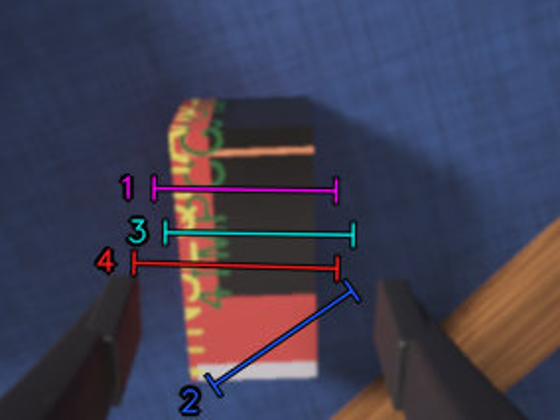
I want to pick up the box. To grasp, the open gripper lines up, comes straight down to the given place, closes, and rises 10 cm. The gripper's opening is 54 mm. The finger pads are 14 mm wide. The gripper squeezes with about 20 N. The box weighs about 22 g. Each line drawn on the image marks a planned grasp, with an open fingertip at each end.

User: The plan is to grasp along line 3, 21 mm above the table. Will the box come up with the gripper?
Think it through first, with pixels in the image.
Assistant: Open fingertips: [165, 232] and [353, 235]
Way in: clear.
The fingers overlap it by 10 mm from their tips.
Width at the pads: 36 mm
Once gripped, the pads press on it head-on.
Weight: about 22 g
Center of mass: [249, 236], 4 mm horizontally from the middle of where it's gripped
The pads can hold that.
Answer: Yes
